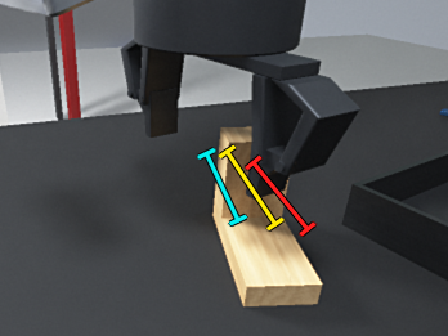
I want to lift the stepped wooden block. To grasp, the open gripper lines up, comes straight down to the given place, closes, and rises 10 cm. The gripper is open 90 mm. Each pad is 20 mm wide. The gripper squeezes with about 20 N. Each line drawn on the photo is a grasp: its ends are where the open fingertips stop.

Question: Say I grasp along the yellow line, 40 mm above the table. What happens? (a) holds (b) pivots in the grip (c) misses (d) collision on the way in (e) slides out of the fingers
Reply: a
